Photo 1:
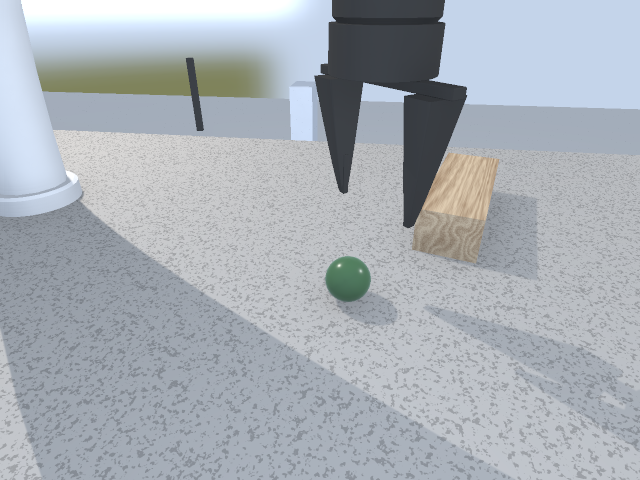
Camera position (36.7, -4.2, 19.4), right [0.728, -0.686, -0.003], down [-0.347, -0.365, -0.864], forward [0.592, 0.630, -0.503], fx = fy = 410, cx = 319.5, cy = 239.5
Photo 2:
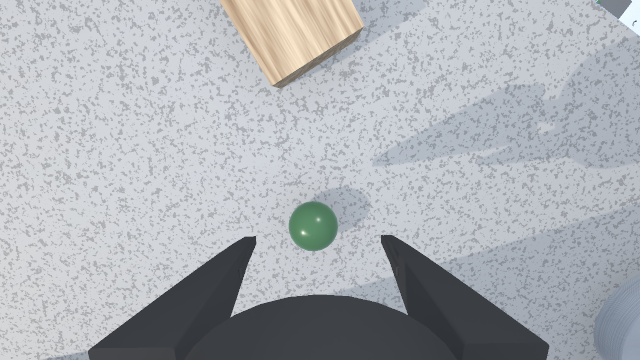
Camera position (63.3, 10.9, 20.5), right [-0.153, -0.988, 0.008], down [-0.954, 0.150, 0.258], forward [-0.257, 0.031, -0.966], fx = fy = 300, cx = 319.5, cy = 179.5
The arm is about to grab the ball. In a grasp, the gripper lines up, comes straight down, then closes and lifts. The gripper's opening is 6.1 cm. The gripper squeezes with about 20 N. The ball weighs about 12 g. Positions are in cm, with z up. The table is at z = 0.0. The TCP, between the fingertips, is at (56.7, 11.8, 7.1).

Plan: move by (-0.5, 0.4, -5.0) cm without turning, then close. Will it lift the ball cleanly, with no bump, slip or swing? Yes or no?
No

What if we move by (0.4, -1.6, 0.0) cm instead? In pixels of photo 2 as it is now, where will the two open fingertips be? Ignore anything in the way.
(285, 227) and (411, 225)

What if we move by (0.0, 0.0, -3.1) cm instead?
(266, 215) and (370, 214)
